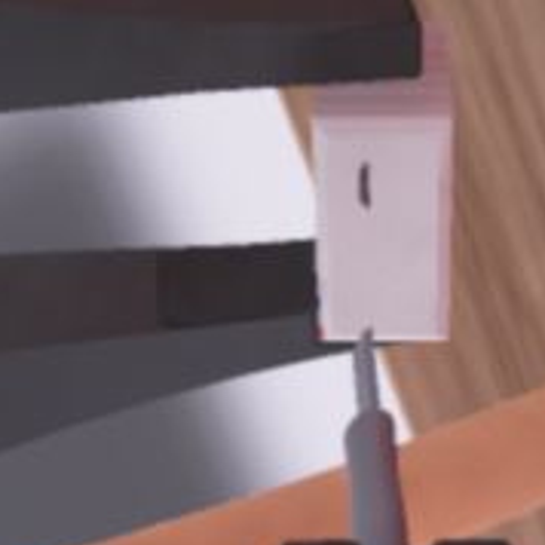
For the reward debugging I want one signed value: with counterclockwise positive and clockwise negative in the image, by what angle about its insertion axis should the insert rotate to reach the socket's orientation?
20°
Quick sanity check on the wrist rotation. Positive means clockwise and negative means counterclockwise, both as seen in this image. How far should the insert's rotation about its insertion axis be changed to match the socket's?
-20°
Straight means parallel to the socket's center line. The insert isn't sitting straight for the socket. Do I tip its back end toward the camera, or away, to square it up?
Toward
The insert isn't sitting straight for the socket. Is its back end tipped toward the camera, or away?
Away
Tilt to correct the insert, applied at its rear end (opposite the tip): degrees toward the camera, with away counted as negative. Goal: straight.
7°
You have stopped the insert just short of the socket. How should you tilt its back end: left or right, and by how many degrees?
Left, 5°
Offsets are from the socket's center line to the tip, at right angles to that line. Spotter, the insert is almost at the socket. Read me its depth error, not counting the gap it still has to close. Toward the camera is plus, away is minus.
-10.8 mm
